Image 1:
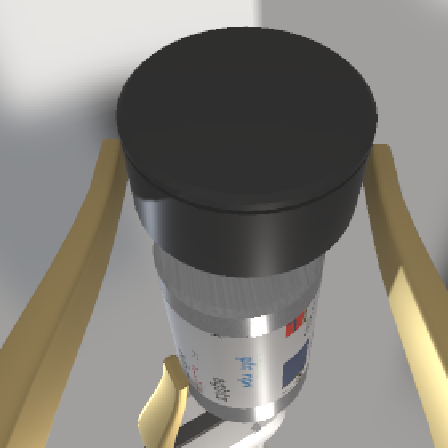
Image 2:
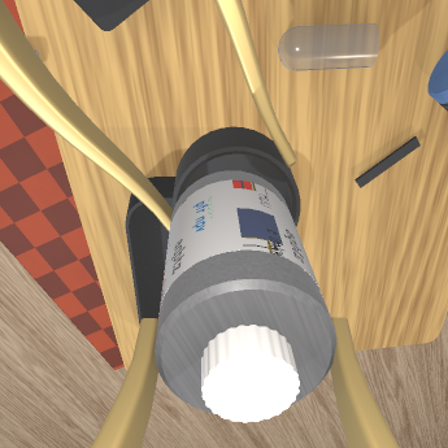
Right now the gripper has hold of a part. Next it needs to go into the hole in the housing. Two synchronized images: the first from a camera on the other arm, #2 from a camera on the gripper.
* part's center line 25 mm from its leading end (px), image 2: (234, 256)
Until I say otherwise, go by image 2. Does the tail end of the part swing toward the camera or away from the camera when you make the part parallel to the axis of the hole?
away
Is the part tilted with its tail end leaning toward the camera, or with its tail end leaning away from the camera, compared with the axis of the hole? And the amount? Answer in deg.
2 degrees toward
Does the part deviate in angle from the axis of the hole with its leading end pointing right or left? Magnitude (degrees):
1 degree left
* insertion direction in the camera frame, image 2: [-0.06, -0.65, 0.76]
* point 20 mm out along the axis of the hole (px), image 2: (238, 232)
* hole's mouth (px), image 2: (236, 212)
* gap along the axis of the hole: 22 mm
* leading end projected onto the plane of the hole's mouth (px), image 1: (239, 191)
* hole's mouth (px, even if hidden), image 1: (245, 179)
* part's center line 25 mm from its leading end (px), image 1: (240, 278)
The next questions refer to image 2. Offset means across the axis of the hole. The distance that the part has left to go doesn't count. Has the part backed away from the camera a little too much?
No
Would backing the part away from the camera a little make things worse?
No
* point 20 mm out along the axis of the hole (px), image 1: (244, 220)
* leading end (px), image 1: (238, 236)
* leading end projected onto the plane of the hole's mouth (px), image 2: (229, 207)
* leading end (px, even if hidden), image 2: (231, 229)
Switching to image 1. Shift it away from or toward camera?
Away
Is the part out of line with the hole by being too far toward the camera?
Yes
